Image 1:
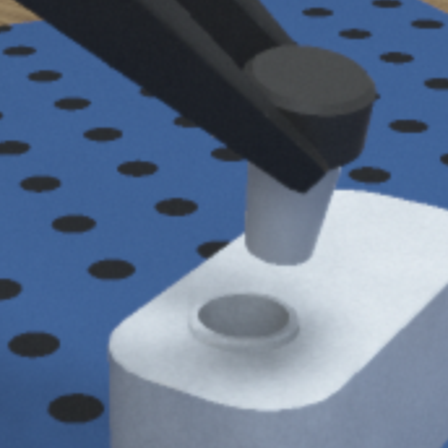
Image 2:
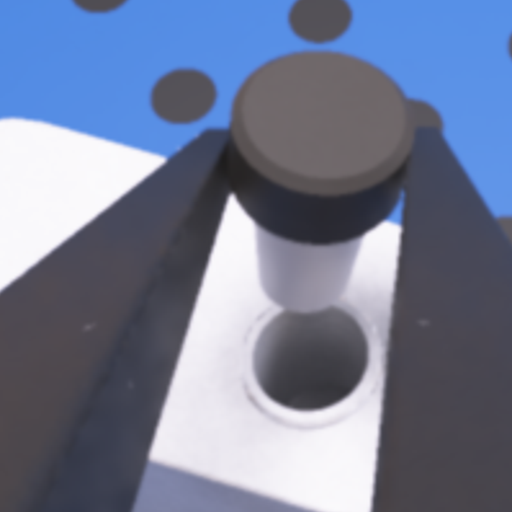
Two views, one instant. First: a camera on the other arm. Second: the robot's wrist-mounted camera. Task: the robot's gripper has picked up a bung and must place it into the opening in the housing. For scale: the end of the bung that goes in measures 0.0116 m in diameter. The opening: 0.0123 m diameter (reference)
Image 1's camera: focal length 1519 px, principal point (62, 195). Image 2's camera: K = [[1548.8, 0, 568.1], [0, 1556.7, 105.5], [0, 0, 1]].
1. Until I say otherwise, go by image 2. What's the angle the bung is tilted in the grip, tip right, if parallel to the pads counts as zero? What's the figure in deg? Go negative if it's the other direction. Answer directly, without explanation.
-9

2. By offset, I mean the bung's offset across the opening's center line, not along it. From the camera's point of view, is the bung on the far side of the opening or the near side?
The far side

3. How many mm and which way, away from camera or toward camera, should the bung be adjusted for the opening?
4.4 mm toward the camera.

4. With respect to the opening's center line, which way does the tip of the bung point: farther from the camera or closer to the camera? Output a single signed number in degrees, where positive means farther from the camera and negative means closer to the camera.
-6

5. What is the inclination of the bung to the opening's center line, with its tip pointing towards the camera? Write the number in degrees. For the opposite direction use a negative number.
6

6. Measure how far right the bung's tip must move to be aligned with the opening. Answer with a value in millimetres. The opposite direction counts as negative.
-1.1

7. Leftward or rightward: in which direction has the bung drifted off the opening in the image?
Rightward
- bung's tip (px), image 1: (279, 244)
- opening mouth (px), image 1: (243, 315)
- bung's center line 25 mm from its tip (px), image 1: (309, 79)
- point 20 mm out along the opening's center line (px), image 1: (246, 179)
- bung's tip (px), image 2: (303, 273)
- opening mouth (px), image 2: (310, 356)
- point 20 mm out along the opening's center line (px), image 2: (293, 277)
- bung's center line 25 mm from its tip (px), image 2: (323, 118)
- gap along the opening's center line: 11.1 mm
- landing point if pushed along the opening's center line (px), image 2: (312, 316)
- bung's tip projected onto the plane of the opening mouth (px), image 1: (276, 319)
